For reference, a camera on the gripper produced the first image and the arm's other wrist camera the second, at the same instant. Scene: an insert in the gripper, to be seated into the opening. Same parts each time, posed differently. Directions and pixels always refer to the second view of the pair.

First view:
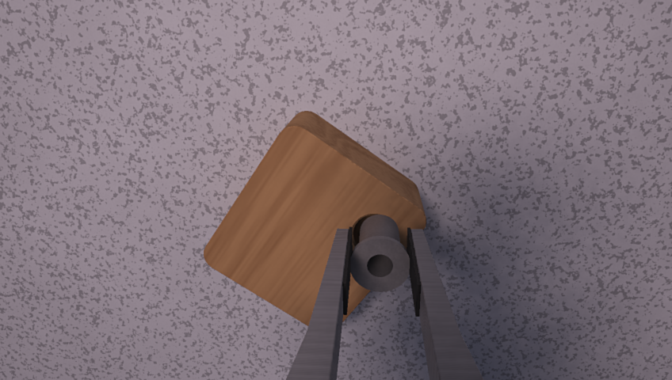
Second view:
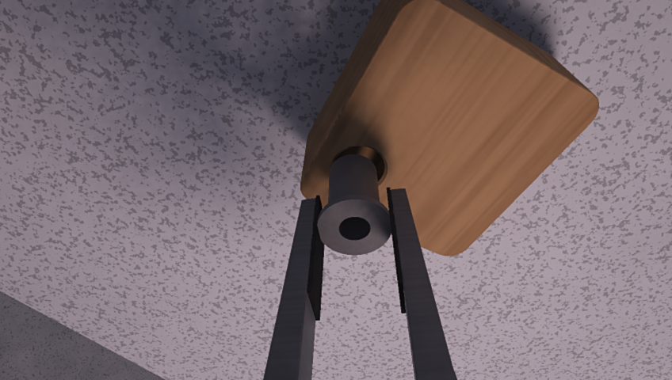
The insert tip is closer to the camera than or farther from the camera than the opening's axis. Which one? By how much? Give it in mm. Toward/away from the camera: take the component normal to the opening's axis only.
1.5 mm farther
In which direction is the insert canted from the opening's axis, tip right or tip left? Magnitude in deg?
0°
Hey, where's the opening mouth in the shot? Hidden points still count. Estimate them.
[359, 169]
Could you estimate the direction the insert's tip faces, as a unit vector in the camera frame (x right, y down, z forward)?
[0.01, -0.61, 0.79]

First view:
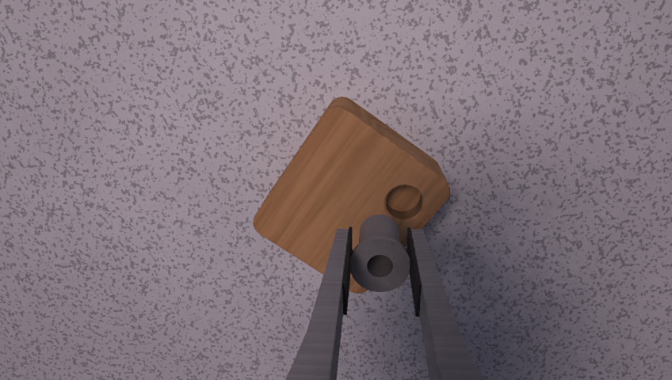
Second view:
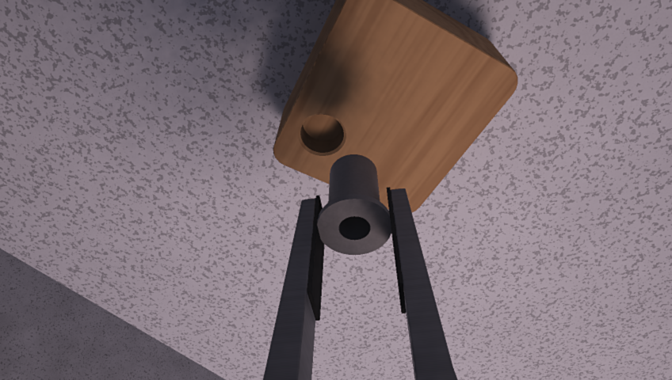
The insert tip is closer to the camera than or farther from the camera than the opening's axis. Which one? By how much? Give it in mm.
2.5 mm closer
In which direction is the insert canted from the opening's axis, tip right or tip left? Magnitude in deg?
0°
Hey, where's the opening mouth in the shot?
[322, 135]
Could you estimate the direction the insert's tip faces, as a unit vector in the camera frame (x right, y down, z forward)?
[0.01, -0.61, 0.80]

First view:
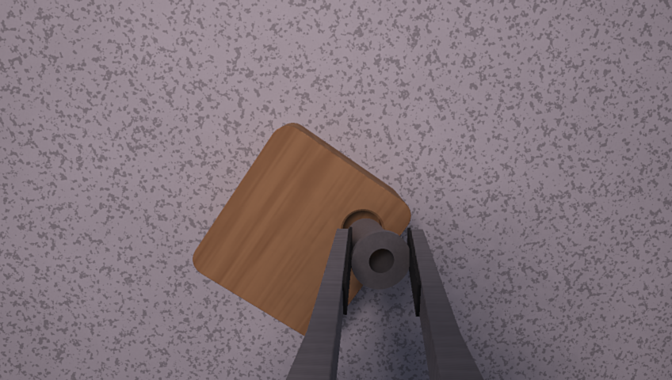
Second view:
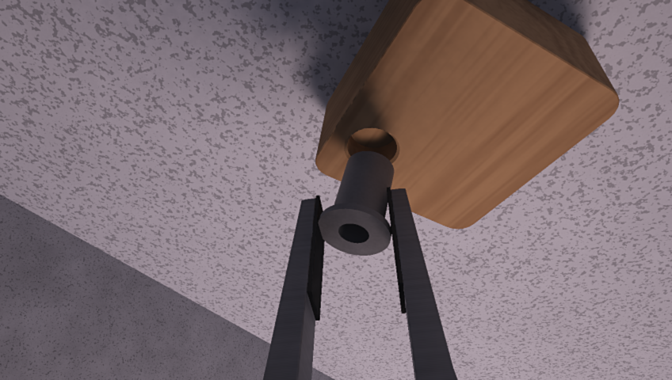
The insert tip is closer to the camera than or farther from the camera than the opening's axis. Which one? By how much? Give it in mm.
0.1 mm farther
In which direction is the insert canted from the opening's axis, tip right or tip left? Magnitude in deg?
7° right
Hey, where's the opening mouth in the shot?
[371, 149]
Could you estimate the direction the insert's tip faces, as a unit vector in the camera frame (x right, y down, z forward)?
[0.22, -0.72, 0.66]

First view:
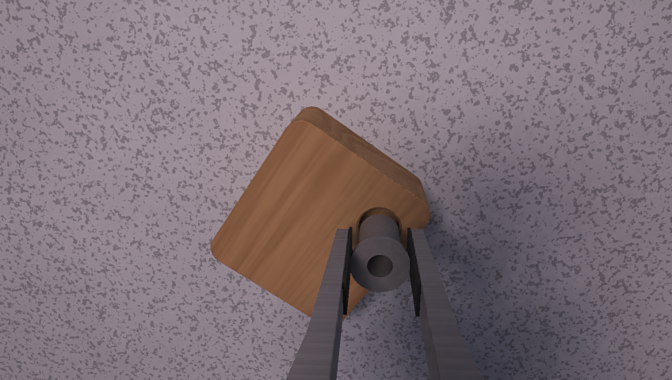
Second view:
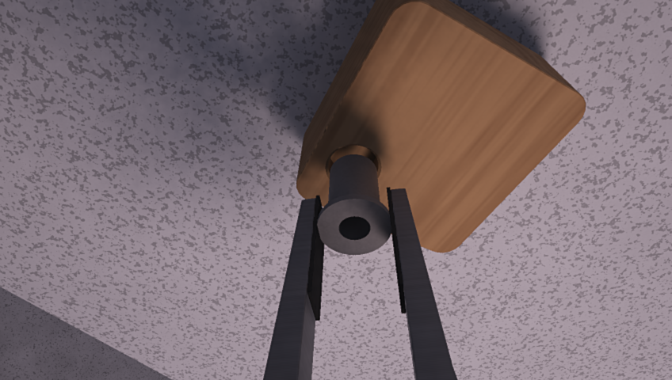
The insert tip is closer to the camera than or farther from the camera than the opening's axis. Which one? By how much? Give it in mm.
0.0 mm
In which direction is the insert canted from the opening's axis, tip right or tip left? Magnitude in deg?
0°
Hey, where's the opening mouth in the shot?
[353, 168]
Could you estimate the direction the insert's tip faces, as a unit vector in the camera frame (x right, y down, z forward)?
[0.01, -0.61, 0.80]
